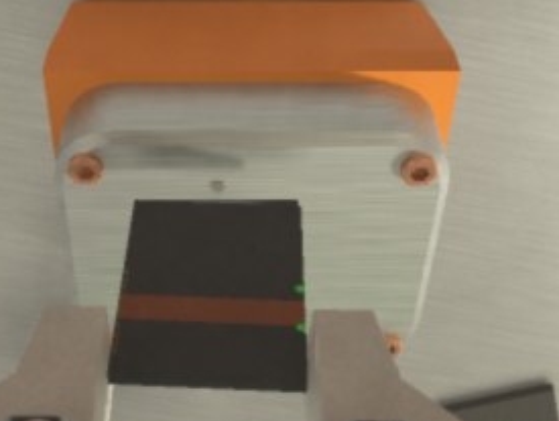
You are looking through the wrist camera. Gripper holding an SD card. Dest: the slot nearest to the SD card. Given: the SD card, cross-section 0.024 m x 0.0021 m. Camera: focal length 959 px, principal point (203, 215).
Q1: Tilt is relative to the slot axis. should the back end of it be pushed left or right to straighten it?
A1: right
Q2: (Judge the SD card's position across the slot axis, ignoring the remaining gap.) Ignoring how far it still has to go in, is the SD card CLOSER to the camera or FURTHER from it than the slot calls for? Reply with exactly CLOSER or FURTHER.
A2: CLOSER
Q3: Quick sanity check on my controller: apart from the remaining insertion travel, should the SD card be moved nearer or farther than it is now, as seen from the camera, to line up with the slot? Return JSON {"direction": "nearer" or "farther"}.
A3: {"direction": "farther"}
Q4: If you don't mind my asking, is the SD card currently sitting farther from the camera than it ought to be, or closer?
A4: closer
